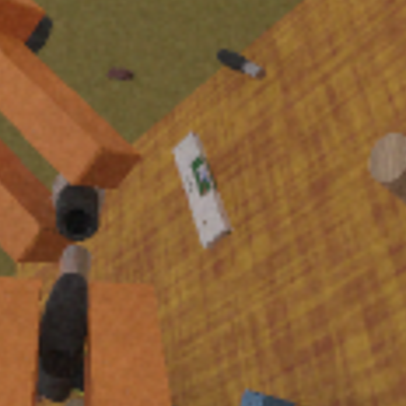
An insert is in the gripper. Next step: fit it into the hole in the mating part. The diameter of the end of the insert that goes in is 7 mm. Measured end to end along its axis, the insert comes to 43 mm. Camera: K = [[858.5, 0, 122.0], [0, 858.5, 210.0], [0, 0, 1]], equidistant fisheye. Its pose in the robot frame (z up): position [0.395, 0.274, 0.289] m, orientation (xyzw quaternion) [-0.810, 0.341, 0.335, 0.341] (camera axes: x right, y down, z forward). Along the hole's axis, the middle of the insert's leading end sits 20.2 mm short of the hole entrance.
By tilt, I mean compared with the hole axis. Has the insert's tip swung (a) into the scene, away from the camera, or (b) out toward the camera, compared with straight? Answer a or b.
b

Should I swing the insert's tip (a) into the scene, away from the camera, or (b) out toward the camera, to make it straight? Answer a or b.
a

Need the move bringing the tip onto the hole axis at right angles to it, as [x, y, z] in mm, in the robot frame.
[0.0, 0.0, 0.0]

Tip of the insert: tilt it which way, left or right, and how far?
4.8° to the left

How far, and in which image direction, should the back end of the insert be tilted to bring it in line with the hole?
4.8° to the right

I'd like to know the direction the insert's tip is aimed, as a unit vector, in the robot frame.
[0.08, 0.92, -0.38]
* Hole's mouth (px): (77, 222)
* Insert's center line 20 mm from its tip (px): (69, 301)
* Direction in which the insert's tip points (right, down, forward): [0.04, -0.44, 0.90]
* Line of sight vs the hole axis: 24.0 degrees
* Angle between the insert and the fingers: 5.2 degrees
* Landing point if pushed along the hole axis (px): (77, 222)
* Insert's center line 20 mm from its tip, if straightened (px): (76, 298)
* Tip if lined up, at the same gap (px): (77, 256)
